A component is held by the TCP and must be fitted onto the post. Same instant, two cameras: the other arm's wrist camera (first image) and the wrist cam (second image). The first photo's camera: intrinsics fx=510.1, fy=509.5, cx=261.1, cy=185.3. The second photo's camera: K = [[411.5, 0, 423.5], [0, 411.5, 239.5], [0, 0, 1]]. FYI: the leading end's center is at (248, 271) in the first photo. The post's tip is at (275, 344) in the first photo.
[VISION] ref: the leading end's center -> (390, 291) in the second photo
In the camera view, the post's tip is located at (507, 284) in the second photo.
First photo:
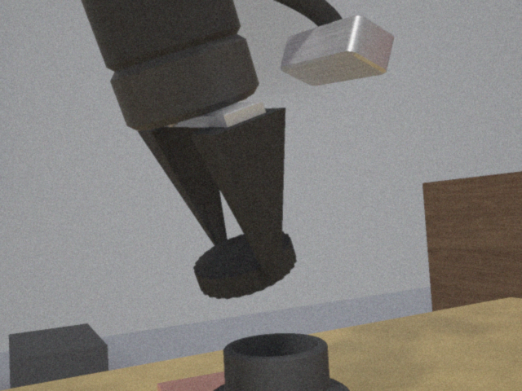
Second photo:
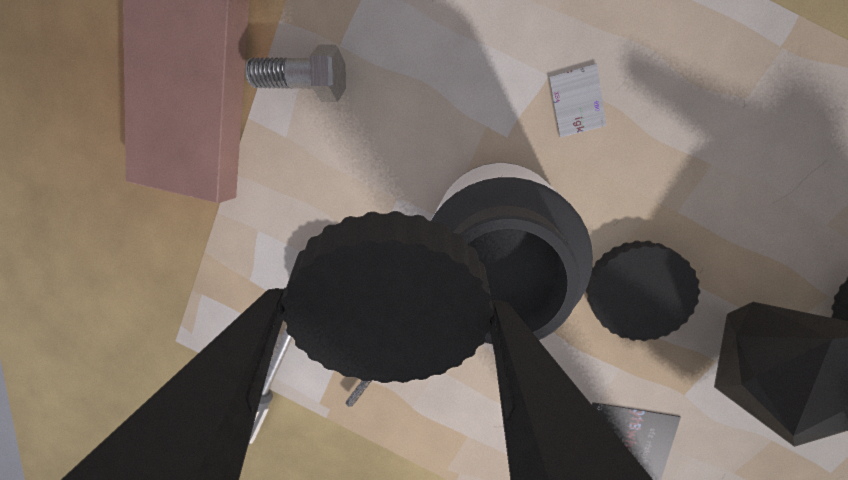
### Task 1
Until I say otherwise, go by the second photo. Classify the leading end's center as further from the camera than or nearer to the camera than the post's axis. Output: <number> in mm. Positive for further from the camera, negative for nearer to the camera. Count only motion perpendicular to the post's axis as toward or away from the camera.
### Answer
-4.2
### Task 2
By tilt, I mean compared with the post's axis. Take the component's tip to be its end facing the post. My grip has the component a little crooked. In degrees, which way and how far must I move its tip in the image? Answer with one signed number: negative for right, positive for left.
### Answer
-11°
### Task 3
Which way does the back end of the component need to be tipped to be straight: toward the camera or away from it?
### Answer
The back end needs to be tipped toward the camera.
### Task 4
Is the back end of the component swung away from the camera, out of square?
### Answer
Yes
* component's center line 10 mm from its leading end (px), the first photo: (243, 255)
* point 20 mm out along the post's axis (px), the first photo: (272, 304)
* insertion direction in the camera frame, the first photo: [0.06, 1.00, -0.06]
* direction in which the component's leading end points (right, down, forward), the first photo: [0.29, 0.92, 0.27]
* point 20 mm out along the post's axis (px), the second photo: (511, 307)
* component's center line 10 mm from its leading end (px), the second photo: (389, 316)
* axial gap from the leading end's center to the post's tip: 33.4 mm
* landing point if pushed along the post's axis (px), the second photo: (409, 256)
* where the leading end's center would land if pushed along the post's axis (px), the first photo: (251, 330)
